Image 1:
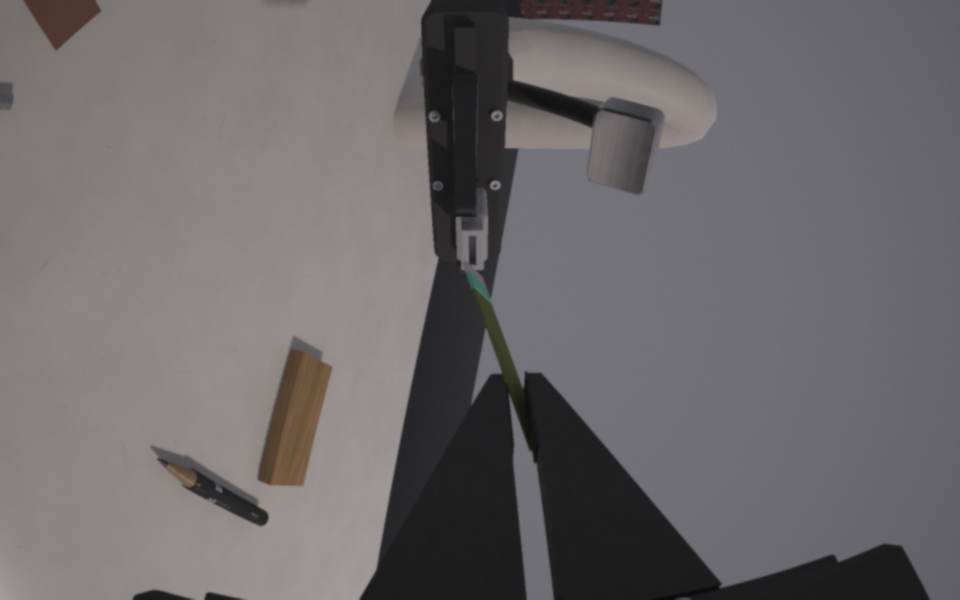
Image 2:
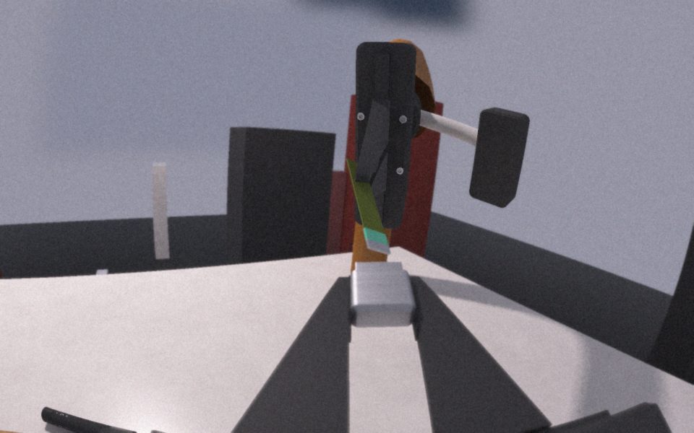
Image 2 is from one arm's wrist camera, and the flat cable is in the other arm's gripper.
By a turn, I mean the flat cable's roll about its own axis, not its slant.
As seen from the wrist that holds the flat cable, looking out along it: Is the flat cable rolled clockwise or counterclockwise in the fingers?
counterclockwise
